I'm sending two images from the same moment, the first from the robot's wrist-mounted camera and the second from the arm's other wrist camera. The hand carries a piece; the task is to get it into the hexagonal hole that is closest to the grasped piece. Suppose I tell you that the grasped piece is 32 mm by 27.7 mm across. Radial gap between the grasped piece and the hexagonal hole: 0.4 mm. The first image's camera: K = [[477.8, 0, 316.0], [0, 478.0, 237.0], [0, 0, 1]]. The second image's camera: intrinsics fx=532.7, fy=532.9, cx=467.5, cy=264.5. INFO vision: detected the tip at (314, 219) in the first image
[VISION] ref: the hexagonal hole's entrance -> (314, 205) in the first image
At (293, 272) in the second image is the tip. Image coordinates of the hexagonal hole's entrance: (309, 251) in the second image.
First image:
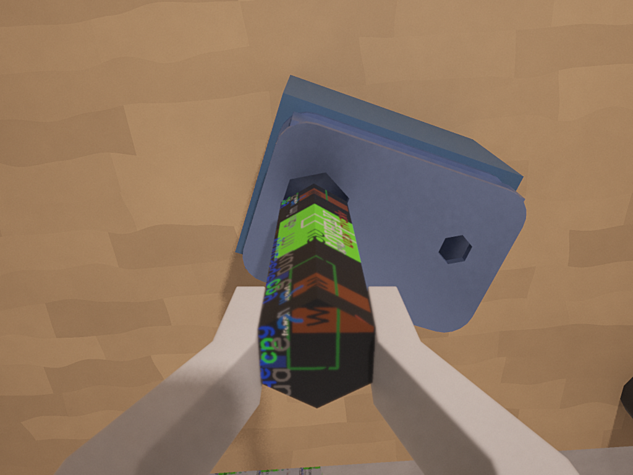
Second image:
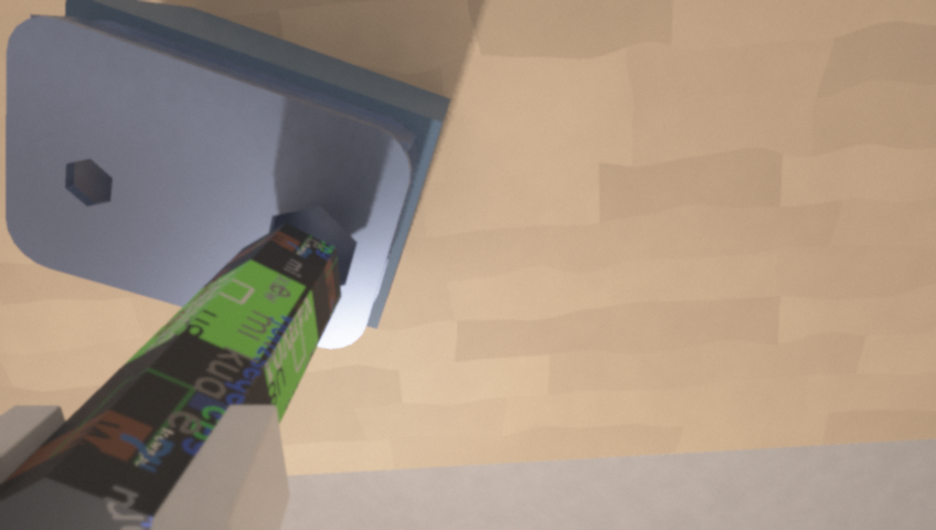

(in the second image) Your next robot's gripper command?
Turn the piece 19° clockwise, as seen from its rear end. Then push it straight in.
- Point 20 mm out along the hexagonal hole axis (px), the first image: (314, 221)
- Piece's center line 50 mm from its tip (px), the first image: (315, 272)
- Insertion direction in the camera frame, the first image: [-0.01, -0.41, 0.91]
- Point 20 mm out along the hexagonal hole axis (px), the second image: (290, 275)
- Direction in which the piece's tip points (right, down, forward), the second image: [0.01, -0.42, 0.91]
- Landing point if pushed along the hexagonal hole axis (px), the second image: (310, 251)
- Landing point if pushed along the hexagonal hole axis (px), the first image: (313, 205)
